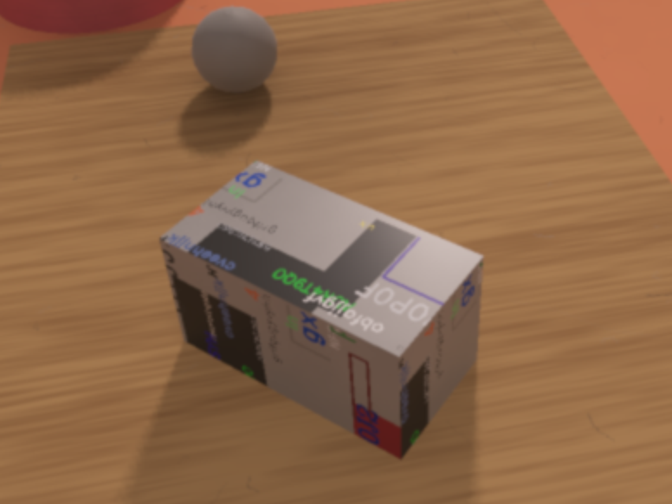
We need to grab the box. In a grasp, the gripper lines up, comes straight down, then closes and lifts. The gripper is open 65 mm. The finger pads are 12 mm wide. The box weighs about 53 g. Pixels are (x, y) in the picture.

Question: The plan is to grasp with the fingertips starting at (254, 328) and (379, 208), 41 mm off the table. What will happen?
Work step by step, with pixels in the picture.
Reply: Way in: clear.
The fingers overlap it by 7 mm from their tips.
Width at the pads: 47 mm
Once gripped, the pads press on it head-on.
Weight: about 53 g
Center of mass: (324, 301), 2 mm horizontally from the middle of where it's gripped
The pads can hold that.
Answer: It's held firmly, and lifts cleanly.
